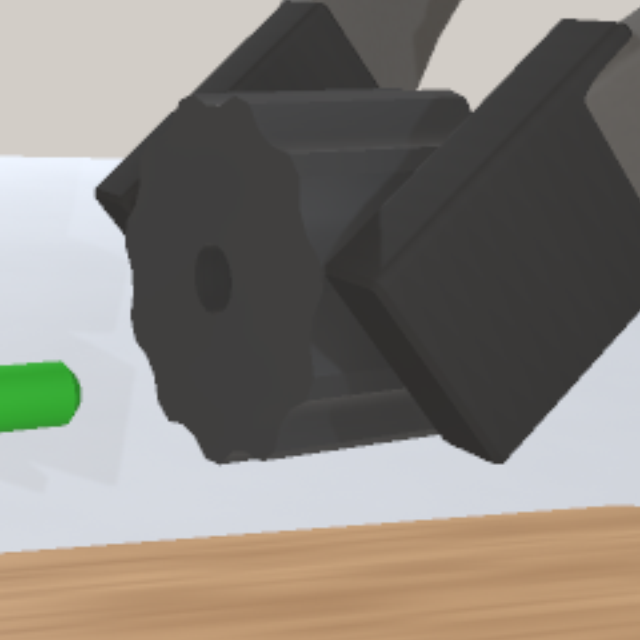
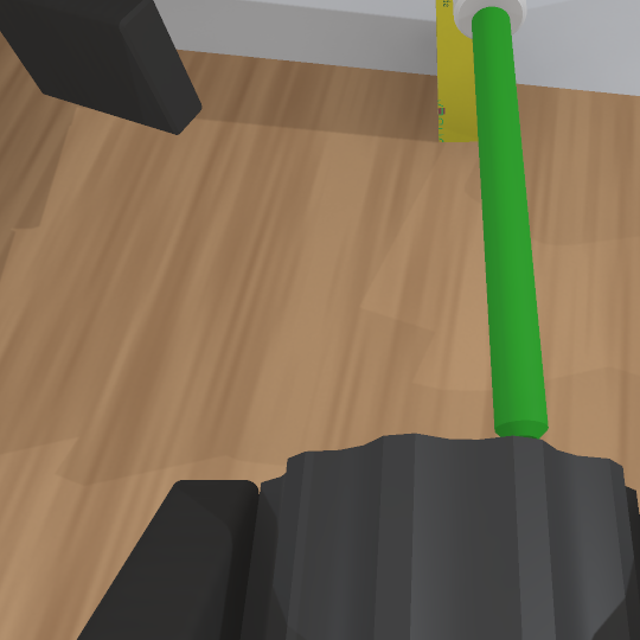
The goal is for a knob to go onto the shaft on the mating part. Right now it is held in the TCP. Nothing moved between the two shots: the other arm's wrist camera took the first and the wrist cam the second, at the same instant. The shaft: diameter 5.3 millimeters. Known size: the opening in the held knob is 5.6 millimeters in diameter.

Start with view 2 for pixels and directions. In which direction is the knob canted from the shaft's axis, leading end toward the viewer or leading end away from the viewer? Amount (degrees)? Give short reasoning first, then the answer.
If it were straight, the knob would be seen about 76° from end-on
It's seen about 74° from end-on
Its tail end leans 76 - 74 = 2° toward the viewer, so its leading end points away from the viewer
Answer: away, 2°
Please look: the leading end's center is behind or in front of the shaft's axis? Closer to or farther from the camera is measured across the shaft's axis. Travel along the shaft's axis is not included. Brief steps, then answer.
View 2: leading end at (448, 498), shaft at (522, 440)
View 1: leading end at (212, 279), shaft at (72, 391)
Let g be the gap along the axis, d the offset away from view 2's camera, and s the offset to the right in view 2
s ≈ -6.8 mm
In view 2 it looks 4.2 mm out along the axis: 0.95 g + 0.31 d + 0.01 s = 4.2
In view 1 it looks -7.7 mm across the axis (down is positive): 0.93 d - 0.36 s = -7.7
Solving: g = 8.1 mm, d = -10.9 mm
Answer: in front
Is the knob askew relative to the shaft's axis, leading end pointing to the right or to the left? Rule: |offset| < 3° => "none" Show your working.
Leading end at (448, 498)
10 mm back along its center line: (448, 634)
If it were straight, that would be at (451, 634)
The difference has a component of 3.2 px to the left
At about 13.55 px/mm, that's 3.2 / 13.55 = 0.2 mm
Its tail end leans asin(0.2 / 10) = 1° that way, so its leading end points to the right
Answer: none
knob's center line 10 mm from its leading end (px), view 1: (318, 270)
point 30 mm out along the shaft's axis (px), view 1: (366, 363)
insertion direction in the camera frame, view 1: [-0.89, 0.05, -0.45]
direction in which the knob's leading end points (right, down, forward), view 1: [-0.90, 0.07, -0.42]
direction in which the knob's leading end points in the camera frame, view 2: [0.00, -0.85, 0.52]
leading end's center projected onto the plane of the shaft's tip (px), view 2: (446, 403)
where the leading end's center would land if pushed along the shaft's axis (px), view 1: (123, 284)
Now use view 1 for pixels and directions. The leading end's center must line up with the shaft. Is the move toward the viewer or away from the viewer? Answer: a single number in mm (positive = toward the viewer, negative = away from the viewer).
-10.0
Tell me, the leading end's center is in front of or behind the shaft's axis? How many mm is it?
in front, 10.0 mm
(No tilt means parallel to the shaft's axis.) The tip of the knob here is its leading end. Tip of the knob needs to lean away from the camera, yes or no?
No
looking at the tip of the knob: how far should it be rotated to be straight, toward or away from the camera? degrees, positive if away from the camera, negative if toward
-2°
